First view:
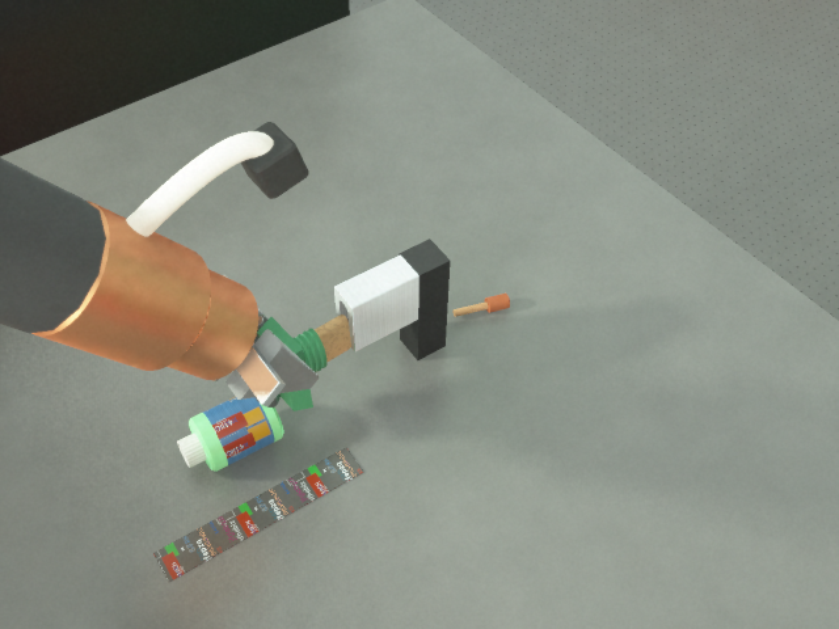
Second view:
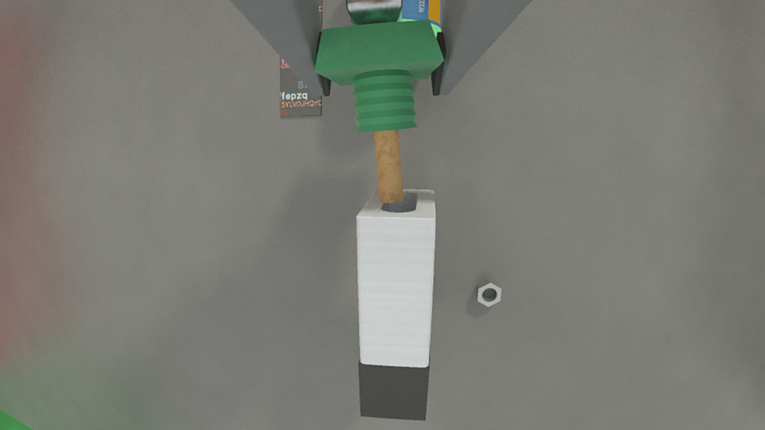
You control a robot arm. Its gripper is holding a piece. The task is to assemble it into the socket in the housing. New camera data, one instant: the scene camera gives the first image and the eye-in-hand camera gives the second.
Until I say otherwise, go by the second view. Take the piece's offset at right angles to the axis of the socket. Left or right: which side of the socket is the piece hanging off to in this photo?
left

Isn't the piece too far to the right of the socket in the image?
No

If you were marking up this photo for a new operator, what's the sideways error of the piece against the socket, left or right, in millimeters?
Left, 3.2 mm

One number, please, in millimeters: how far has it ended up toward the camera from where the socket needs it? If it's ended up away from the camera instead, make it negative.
-7.6 mm

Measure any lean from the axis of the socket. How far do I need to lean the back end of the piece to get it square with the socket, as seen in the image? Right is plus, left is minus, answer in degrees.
5°

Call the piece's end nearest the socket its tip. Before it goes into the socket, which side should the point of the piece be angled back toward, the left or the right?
It should be angled back toward the left.
